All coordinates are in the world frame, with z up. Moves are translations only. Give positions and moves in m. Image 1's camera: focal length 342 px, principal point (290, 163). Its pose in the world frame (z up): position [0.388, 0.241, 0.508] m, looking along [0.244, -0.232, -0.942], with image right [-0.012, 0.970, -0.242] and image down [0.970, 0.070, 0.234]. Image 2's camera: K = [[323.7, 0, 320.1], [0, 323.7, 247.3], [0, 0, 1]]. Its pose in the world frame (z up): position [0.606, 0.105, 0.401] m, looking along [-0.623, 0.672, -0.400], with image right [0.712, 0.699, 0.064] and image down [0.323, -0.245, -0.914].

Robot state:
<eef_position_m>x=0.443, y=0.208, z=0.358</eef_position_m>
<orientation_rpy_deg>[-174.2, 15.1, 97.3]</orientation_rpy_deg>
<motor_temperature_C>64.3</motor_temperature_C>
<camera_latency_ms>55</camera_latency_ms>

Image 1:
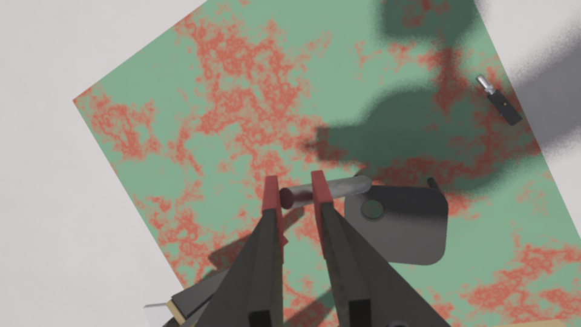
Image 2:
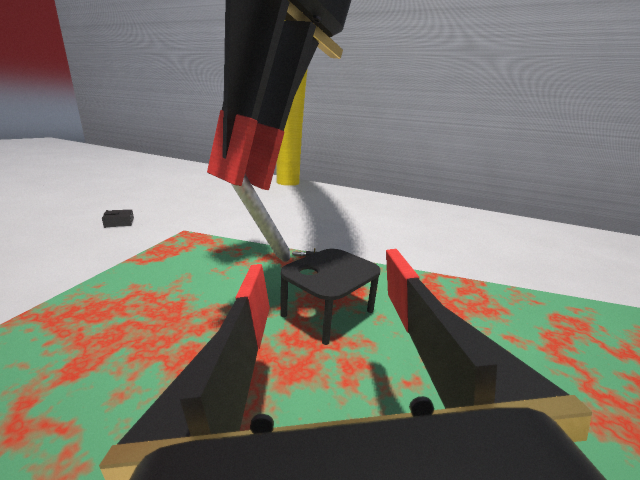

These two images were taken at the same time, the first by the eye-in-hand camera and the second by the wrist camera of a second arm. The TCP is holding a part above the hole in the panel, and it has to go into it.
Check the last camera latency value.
55 ms
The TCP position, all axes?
x=0.443, y=0.208, z=0.358
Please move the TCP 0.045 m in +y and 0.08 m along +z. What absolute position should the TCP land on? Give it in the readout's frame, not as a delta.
x=0.443, y=0.253, z=0.438
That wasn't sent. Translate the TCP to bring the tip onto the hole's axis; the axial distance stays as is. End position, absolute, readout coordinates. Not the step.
x=0.462, y=0.212, z=0.358
